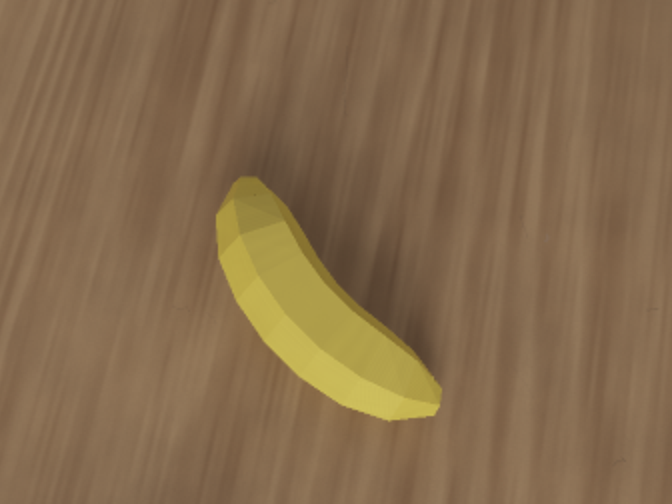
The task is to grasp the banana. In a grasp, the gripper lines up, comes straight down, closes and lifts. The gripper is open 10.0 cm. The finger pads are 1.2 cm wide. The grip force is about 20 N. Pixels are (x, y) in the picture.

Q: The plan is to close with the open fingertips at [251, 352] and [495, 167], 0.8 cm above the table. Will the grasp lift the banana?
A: Yes.
